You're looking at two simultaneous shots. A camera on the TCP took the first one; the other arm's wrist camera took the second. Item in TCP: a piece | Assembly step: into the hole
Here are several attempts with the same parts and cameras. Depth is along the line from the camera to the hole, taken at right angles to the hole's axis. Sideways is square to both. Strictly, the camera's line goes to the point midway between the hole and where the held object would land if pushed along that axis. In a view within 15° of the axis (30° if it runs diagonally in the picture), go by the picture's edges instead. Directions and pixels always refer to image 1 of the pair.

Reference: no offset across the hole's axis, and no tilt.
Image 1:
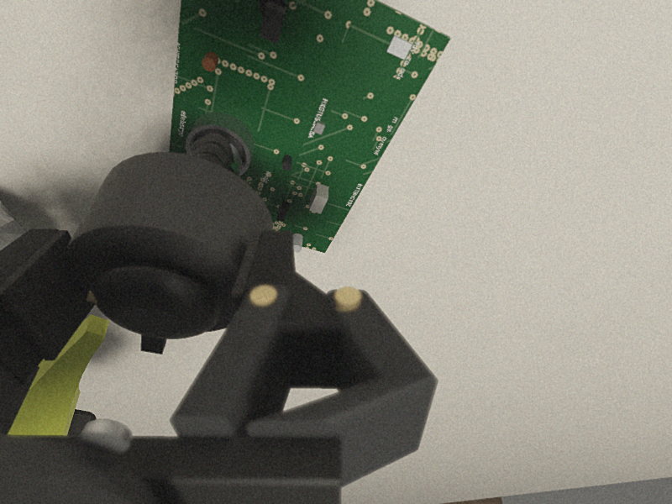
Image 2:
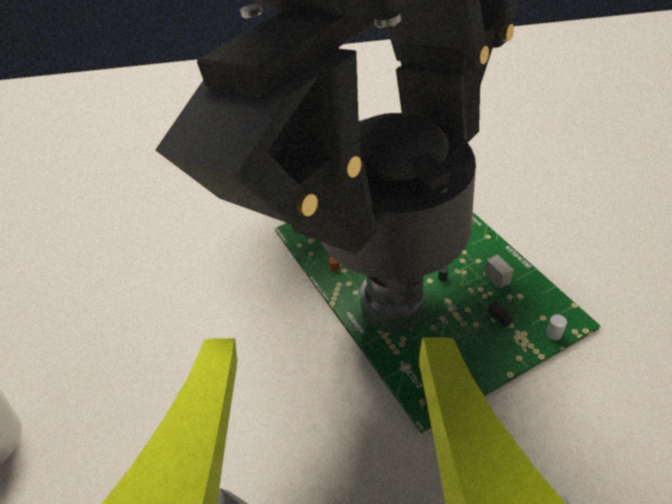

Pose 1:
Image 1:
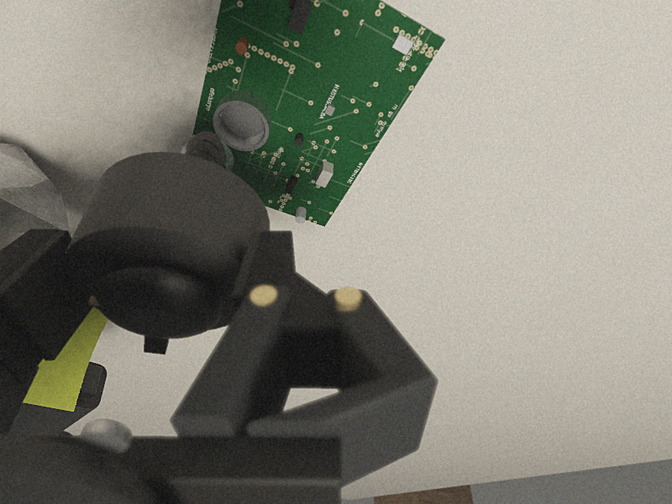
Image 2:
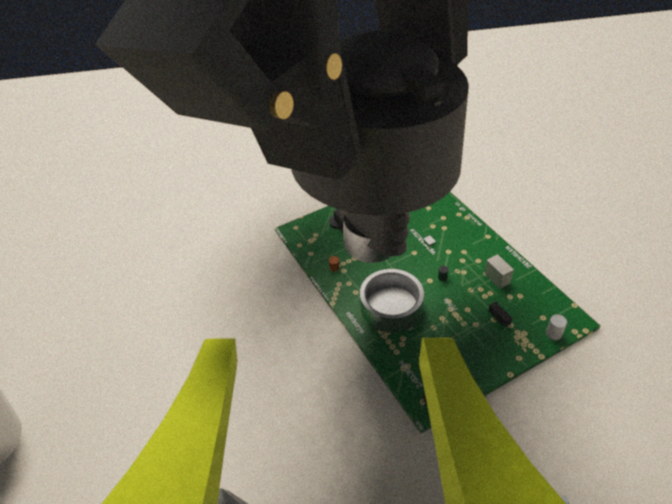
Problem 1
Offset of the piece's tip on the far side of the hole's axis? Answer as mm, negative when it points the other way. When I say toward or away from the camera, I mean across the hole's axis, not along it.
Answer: -1.2

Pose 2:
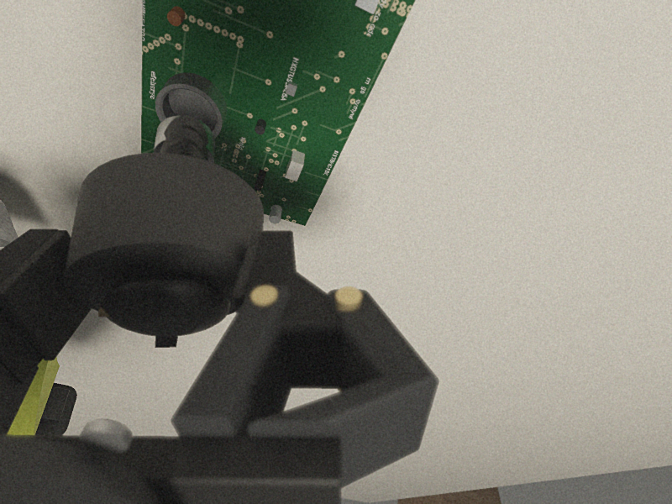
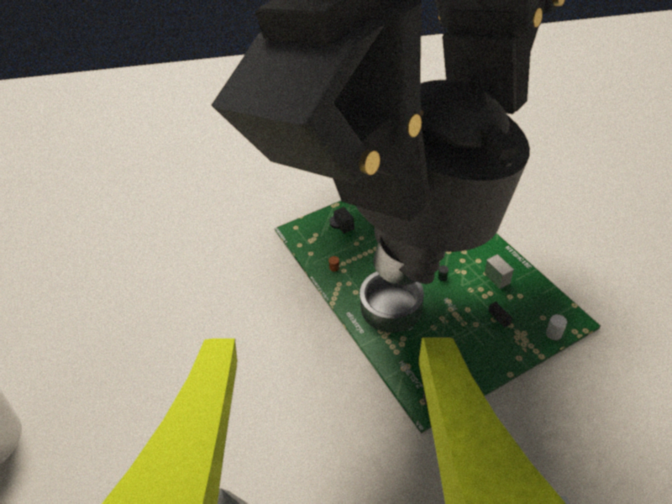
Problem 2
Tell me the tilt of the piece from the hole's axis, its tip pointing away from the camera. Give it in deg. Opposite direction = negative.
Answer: -3

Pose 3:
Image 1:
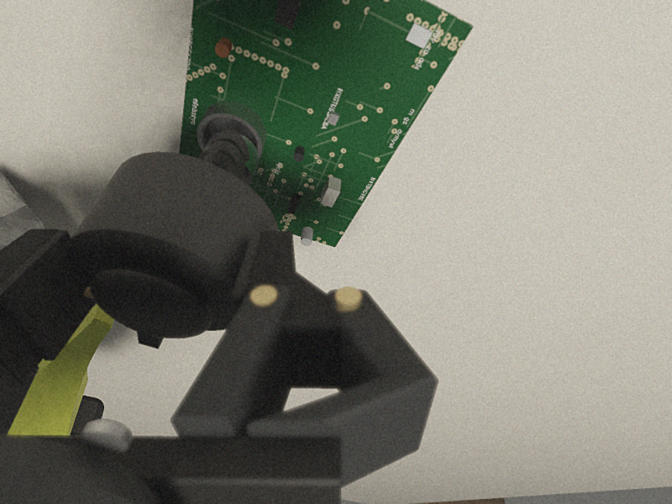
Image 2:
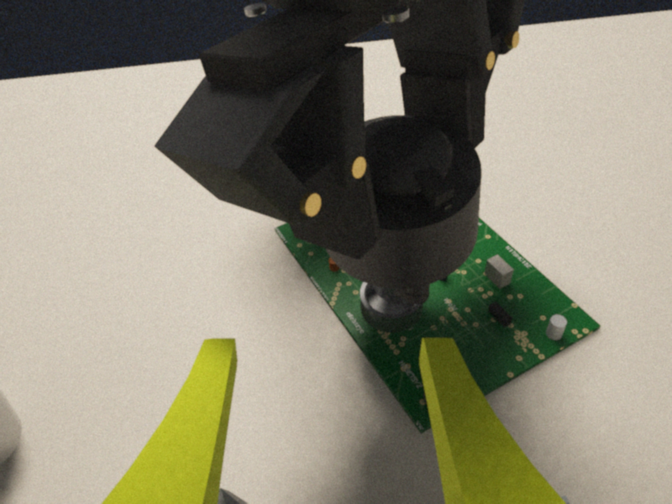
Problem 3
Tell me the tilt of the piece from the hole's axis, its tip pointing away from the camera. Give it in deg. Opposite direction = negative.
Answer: -5

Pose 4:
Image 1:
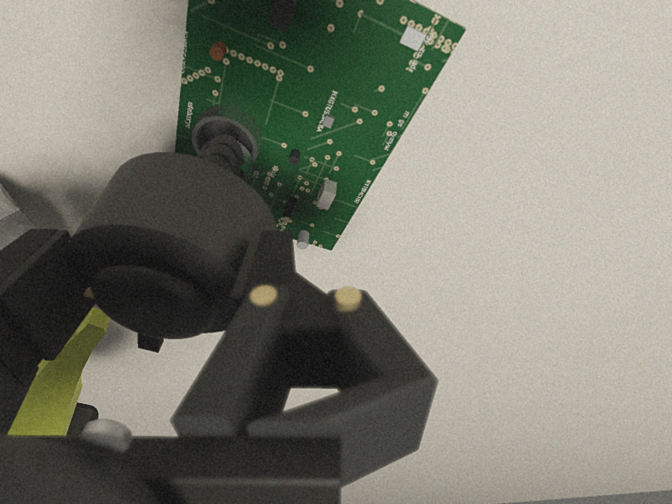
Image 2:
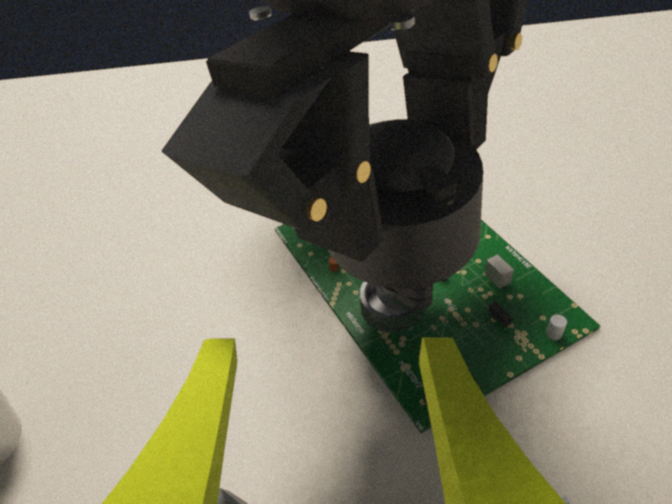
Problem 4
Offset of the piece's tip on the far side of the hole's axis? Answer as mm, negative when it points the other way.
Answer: 2.3

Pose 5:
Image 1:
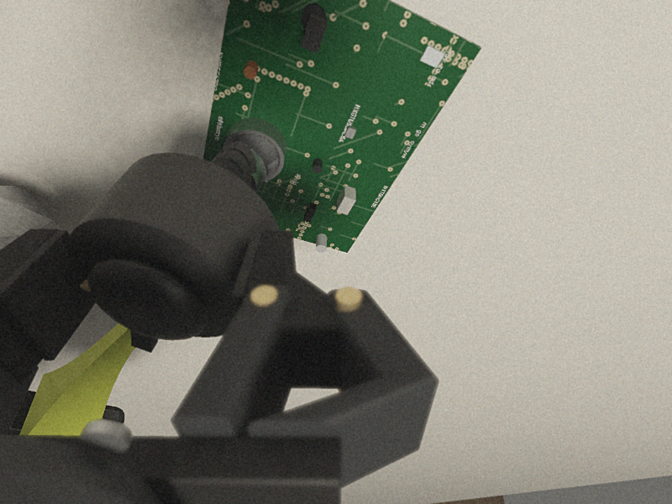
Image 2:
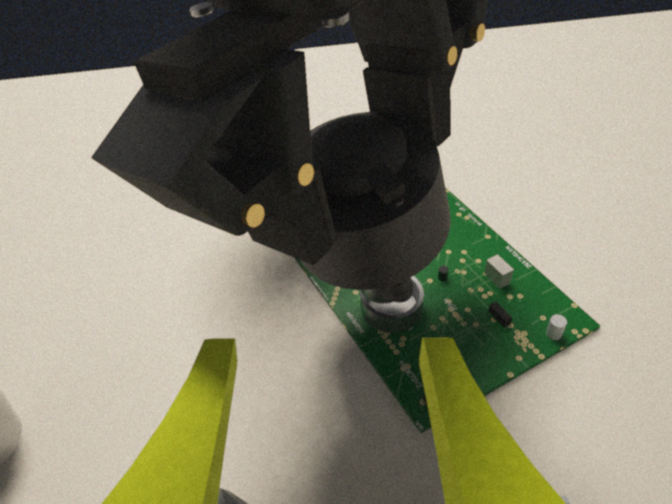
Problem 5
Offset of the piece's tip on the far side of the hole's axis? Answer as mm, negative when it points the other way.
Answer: -0.1
